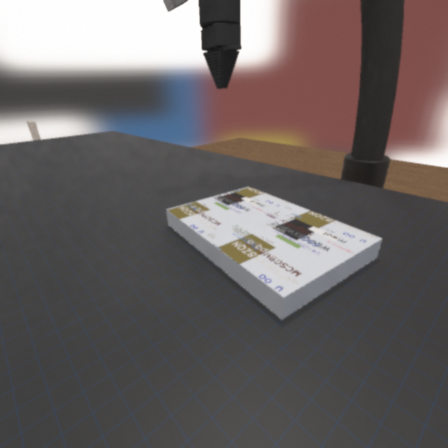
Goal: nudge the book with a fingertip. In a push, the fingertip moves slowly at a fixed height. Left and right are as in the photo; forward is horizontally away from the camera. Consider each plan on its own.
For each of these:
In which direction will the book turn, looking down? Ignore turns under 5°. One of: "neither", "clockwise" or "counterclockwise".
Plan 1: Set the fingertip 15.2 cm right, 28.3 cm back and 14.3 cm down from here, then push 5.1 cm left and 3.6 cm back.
clockwise
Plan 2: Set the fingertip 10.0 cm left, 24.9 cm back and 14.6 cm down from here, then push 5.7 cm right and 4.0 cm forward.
clockwise
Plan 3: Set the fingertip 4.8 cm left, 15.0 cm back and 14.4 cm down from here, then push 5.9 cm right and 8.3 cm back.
neither
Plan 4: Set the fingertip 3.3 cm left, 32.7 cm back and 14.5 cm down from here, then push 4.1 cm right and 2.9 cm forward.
neither
